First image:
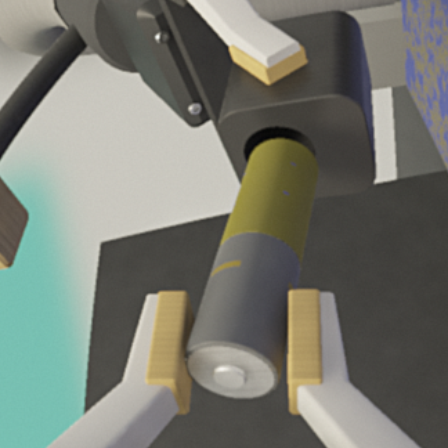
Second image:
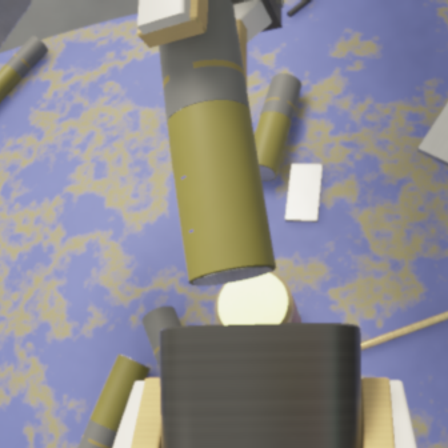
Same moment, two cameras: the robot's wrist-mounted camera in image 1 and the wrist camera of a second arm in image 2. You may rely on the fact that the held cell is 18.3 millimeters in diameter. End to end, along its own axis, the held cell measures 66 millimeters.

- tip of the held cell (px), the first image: (283, 167)
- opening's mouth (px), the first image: (279, 153)
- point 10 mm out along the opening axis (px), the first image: (276, 178)
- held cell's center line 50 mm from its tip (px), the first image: (245, 312)
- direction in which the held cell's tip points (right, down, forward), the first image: [0.15, -0.74, 0.66]
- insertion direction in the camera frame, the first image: [0.07, -0.83, 0.55]
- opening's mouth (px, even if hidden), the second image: (255, 330)
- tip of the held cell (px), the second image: (232, 277)
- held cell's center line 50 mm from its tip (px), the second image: (201, 65)
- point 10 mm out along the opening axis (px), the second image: (255, 280)
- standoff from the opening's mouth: 12 mm
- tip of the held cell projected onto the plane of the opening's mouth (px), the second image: (232, 332)
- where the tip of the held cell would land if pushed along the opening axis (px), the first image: (286, 138)
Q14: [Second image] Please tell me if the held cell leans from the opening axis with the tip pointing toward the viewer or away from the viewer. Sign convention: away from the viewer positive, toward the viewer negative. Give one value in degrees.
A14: 2
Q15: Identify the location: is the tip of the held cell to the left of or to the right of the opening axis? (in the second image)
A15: left
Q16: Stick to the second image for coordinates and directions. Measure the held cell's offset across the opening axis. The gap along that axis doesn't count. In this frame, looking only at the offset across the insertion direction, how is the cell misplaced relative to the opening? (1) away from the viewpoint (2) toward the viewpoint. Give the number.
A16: 1
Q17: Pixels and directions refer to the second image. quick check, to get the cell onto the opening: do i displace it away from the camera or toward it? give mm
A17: toward the camera, 4 mm
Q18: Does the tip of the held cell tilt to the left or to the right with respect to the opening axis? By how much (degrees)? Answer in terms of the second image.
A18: right, 9°
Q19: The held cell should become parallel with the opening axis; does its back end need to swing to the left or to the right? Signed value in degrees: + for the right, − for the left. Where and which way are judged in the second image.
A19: 9
